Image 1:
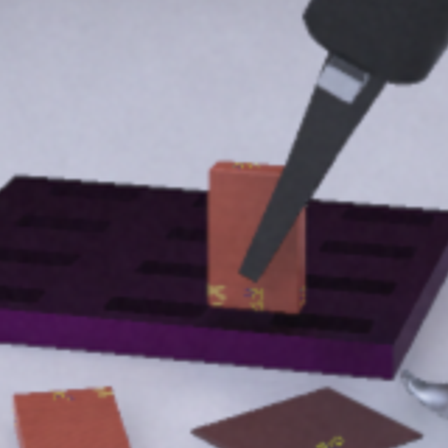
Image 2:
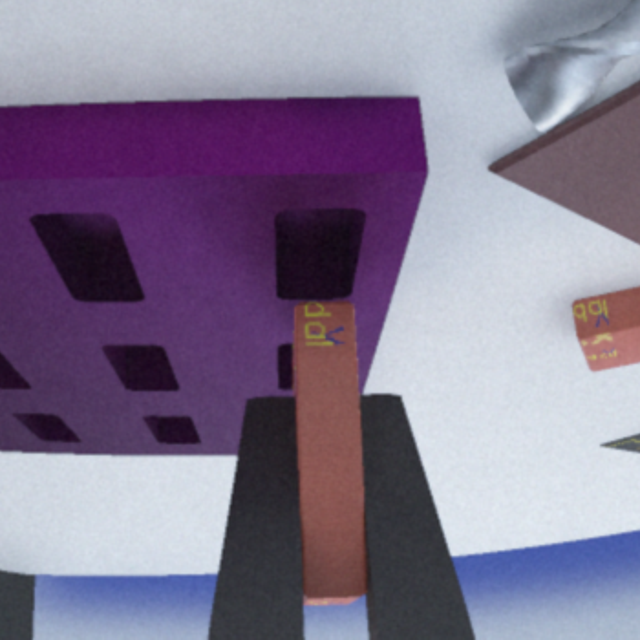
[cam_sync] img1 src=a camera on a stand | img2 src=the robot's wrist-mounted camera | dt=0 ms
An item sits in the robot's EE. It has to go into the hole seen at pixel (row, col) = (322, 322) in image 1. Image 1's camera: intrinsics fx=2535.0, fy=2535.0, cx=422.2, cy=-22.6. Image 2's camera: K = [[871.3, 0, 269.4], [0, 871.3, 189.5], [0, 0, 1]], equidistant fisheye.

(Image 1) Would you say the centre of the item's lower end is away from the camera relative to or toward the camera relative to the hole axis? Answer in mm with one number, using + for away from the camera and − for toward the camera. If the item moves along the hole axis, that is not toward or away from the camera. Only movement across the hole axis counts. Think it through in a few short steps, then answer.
Image 1: leading end at (256, 305), hole at (322, 322)
Image 2: leading end at (320, 331), hole at (317, 259)
Let g be the gap along the axis, d the offset away from image 1's camera, and s the offset to the right in image 1
s ≈ -17.1 mm
In image 1 it looks 4.1 mm out along the axis: 0.93 g + 0.37 d + 0.01 s = 4.1
In image 2 it looks 0.1 mm across the axis (right is positive): -0.98 d - 0.18 s = 0.1
Solving: g = 3.4 mm, d = 3.0 mm
Final answer: 3.0
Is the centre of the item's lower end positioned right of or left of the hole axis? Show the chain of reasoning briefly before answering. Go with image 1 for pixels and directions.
Leading end at (256, 305), hole at (322, 322)
Gap along the axis ≈ 3.3 mm
Pushed straight in, it lands at (256, 317)
Its miss has a component of 65.5 px left
Scale that way ≈ 3.83 px/mm
Offset = 65.5 / 3.83 = 17.1 mm
Final answer: left
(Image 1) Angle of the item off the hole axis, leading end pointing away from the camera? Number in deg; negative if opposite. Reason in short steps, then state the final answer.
If it were straight, the item would be seen about 69° from end-on
It's seen about 69° from end-on
Its tail end leans 69 - 69 = 0°
Final answer: 0
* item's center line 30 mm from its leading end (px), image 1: (257, 197)
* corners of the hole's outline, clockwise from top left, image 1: (276, 310), (377, 319), (368, 334), (267, 325)
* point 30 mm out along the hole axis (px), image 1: (323, 213)
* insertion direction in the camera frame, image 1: [-0.02, 0.97, 0.24]
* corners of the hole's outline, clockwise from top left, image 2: (274, 209), (367, 207), (351, 298), (276, 300)
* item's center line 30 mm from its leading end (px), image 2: (328, 542)
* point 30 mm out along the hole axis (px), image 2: (326, 497)
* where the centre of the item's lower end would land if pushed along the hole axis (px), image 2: (319, 309)
